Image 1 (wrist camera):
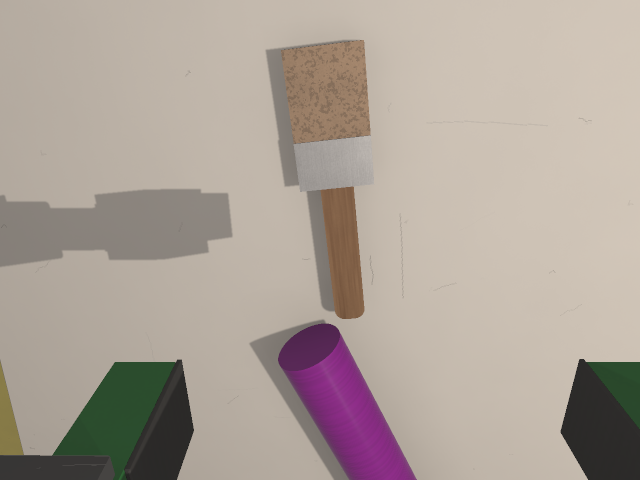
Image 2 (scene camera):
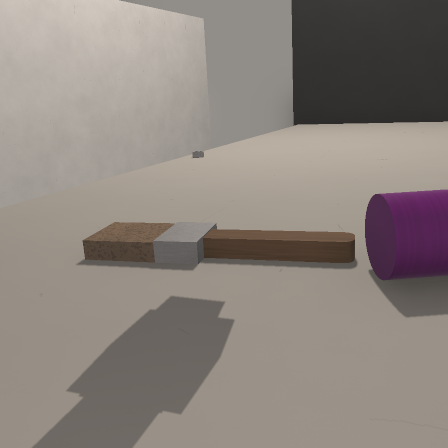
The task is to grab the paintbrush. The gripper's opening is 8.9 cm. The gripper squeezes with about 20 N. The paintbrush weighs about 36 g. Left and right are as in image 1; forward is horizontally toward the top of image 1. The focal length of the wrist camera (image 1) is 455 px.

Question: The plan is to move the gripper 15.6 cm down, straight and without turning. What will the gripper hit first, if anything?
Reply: Nothing

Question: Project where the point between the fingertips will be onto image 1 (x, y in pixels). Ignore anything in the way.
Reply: (350, 192)

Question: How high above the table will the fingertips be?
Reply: 0.8 cm
